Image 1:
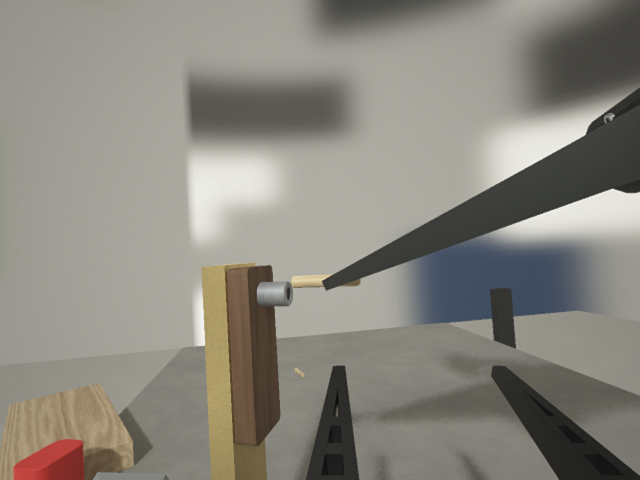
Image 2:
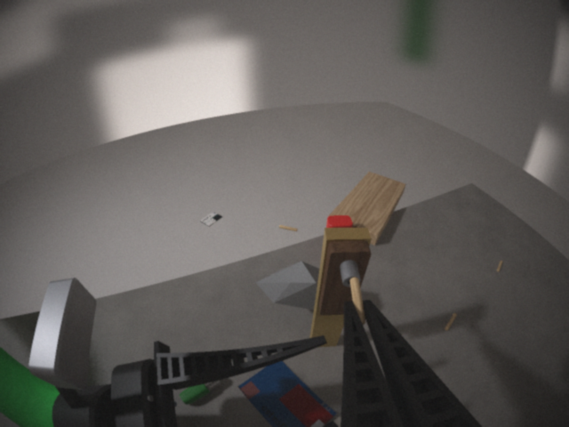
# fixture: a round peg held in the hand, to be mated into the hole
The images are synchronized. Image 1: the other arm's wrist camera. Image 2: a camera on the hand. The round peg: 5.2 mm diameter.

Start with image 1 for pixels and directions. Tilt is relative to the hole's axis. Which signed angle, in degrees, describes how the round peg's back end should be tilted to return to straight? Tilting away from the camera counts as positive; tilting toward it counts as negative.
+3°
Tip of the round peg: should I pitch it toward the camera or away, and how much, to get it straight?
Toward, 3°
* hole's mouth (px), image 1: (289, 293)
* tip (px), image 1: (292, 282)
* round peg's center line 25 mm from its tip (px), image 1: (348, 280)
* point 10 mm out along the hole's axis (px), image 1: (311, 293)
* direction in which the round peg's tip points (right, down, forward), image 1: [-0.95, 0.07, 0.31]
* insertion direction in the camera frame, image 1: [-0.96, 0.07, 0.27]
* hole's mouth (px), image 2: (351, 282)
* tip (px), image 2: (354, 279)
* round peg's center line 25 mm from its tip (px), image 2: (359, 316)
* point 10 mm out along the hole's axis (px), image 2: (354, 295)
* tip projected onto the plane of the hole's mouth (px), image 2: (353, 276)
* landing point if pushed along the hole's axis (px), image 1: (288, 282)
